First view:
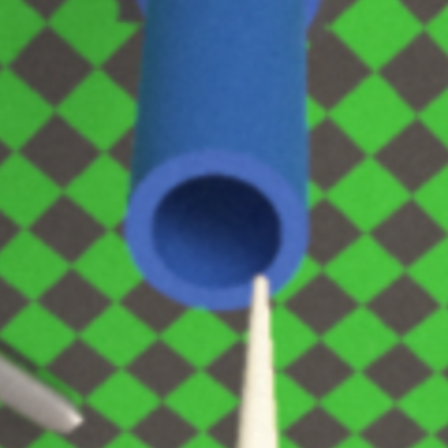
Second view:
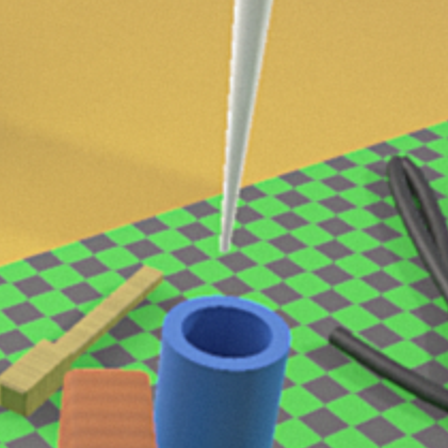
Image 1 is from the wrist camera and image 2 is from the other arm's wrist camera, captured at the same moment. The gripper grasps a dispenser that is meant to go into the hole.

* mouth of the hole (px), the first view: (216, 233)
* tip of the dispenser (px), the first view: (260, 282)
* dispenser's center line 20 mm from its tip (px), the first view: (257, 419)
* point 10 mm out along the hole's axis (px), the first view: (213, 295)
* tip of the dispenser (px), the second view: (224, 250)
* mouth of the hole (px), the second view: (226, 331)
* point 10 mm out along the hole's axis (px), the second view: (235, 272)
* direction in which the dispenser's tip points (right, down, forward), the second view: [-0.01, 0.81, 0.59]
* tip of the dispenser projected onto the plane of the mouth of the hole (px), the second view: (216, 312)
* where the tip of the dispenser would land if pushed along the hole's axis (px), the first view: (261, 216)
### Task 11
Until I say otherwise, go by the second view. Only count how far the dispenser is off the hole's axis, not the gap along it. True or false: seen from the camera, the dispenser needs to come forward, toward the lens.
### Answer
True
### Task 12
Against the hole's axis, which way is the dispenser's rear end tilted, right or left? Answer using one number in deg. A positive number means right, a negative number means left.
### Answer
-1
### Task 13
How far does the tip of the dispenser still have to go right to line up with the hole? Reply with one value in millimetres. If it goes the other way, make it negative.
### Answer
2
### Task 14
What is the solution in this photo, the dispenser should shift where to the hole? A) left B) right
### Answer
B
